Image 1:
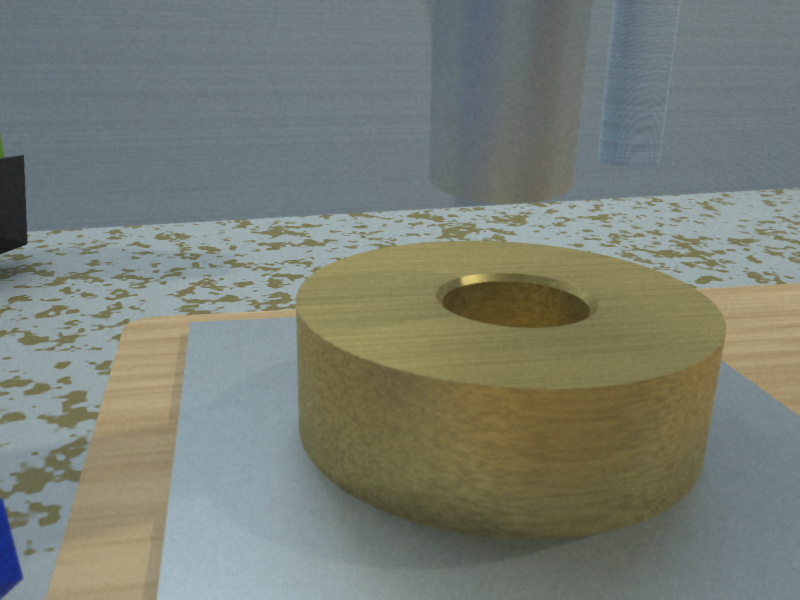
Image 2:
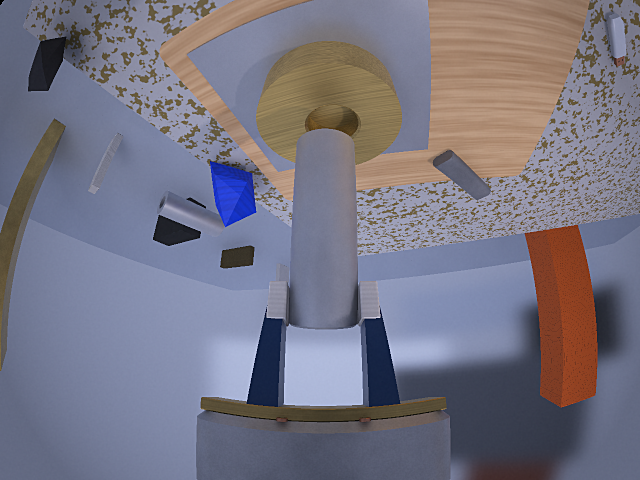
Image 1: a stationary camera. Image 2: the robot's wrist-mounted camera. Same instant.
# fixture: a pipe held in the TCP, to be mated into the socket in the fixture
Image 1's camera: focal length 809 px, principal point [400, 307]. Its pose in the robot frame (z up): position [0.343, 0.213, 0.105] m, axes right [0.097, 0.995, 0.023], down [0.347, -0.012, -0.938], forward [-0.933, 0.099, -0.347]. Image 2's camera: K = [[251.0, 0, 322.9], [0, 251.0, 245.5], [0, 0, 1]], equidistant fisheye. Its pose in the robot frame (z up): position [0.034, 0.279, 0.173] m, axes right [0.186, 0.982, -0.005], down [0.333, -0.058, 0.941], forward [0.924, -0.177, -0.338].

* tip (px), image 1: [500, 177]
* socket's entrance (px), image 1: [515, 297]
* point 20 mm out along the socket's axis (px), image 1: [521, 219]
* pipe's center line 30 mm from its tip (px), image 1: [508, 52]
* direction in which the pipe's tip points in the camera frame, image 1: [0.00, 0.88, 0.48]
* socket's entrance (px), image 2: [333, 125]
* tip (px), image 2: [325, 145]
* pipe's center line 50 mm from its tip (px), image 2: [324, 223]
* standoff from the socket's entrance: 28 mm
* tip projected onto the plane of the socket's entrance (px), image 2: [325, 116]
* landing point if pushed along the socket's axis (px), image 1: [493, 285]

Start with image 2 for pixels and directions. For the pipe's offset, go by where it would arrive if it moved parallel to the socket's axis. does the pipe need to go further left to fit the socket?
no

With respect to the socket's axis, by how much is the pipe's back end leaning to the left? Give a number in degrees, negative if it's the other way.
+1

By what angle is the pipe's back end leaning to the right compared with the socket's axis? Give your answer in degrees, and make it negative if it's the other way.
-1

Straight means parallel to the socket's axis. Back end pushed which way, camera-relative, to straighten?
Toward the camera.

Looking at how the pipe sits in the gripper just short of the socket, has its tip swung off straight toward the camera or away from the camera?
Its tip has swung 8° toward the camera.

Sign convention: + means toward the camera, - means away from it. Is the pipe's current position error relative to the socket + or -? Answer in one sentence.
The error is +.

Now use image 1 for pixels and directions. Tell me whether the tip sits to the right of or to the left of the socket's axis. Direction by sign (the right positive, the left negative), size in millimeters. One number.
-6

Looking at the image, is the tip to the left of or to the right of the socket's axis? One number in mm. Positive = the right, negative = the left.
-6

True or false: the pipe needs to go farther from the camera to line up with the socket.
False

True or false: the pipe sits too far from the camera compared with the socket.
True
